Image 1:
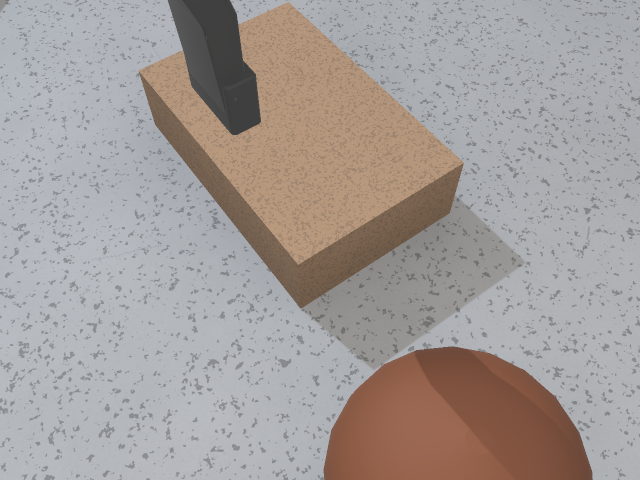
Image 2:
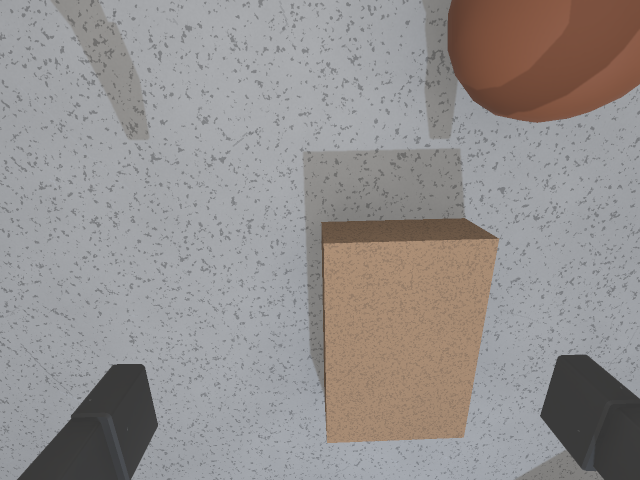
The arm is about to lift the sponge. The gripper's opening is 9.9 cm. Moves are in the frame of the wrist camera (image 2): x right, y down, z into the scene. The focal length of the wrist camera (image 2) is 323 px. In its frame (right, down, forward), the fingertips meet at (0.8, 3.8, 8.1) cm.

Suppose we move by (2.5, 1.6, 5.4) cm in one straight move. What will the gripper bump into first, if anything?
Nothing
